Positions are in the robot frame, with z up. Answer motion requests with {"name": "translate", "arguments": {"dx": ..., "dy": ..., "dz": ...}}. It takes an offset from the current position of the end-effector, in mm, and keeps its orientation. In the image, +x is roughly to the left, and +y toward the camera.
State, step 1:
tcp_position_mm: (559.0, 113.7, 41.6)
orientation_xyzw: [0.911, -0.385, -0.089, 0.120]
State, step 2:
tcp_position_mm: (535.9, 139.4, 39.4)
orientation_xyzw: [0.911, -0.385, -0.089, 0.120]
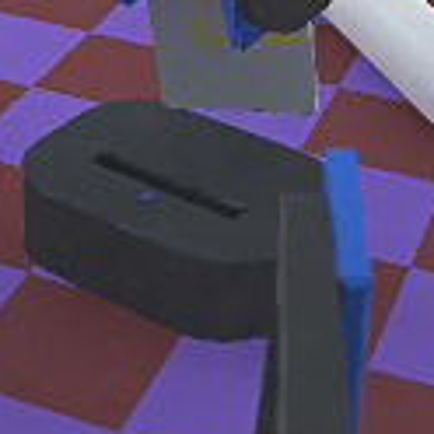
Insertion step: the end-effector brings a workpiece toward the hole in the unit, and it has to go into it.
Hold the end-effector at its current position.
{"name": "translate", "arguments": {"dx": 0.0, "dy": 0.0, "dz": 0.0}}
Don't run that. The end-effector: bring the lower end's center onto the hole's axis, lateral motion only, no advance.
{"name": "translate", "arguments": {"dx": 10.9, "dy": 14.1, "dz": 0.0}}
